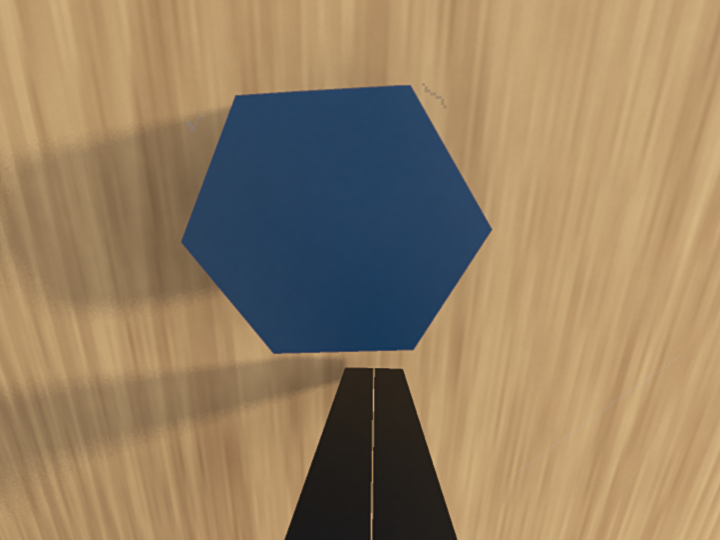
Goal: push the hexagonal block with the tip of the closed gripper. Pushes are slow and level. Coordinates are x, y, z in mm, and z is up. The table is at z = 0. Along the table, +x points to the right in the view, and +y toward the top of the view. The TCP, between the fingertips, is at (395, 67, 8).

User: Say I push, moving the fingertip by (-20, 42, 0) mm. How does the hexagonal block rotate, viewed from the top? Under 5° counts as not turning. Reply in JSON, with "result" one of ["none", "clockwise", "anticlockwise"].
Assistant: {"result": "clockwise"}

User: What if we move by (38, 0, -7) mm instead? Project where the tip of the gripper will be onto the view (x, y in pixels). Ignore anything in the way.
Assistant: (522, 364)
